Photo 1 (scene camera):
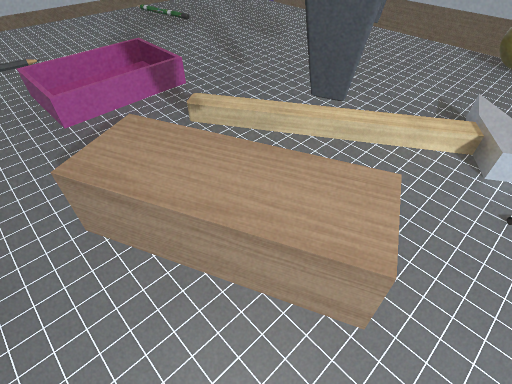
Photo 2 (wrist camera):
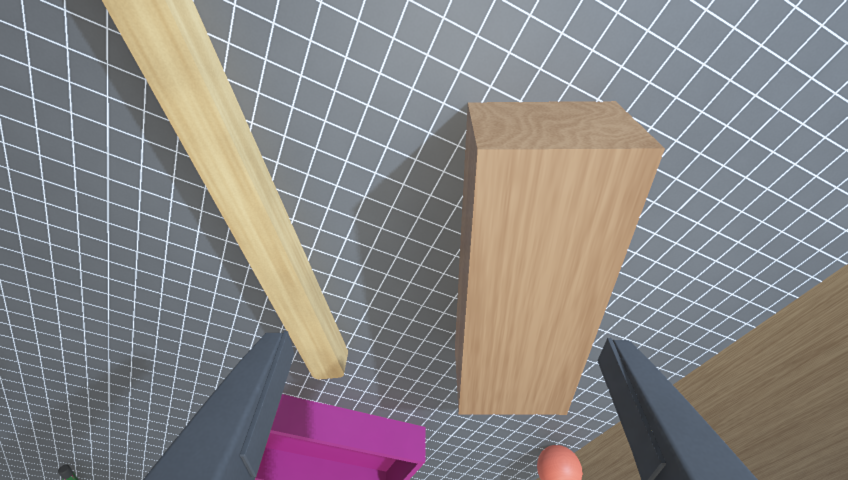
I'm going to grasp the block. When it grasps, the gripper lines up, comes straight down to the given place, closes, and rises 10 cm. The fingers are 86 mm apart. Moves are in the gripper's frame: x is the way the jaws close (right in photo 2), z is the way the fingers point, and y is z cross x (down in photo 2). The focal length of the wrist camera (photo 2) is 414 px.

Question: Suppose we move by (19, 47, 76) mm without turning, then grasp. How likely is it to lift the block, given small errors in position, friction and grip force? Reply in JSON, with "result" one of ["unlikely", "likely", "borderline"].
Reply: {"result": "unlikely"}

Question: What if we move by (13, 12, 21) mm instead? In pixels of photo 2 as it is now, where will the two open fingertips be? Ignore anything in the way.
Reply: (352, 315) and (609, 320)
